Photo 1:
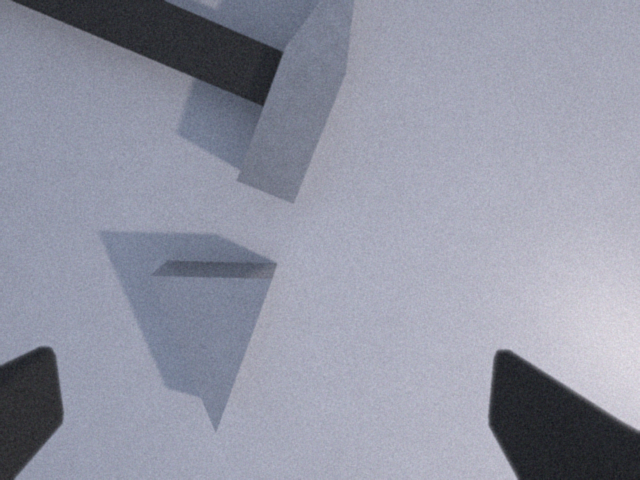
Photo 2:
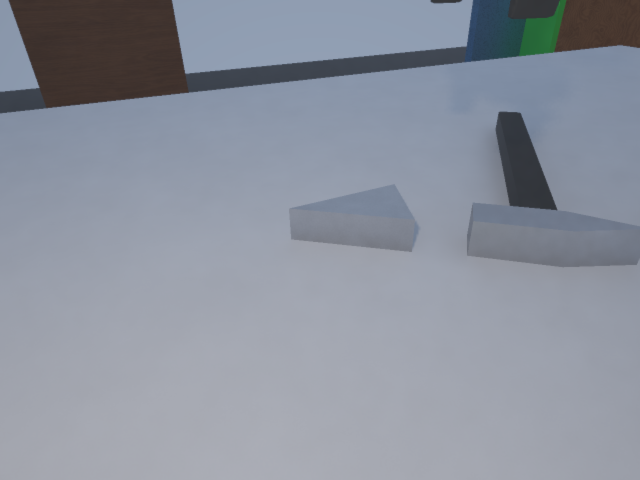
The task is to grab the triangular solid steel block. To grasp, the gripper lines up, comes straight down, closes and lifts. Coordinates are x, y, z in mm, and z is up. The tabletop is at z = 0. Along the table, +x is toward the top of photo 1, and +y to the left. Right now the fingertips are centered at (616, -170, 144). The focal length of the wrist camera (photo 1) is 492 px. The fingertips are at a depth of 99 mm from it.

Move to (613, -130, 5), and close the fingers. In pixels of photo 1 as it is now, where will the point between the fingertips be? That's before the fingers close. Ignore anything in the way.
(219, 237)

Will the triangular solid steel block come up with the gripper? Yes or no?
No
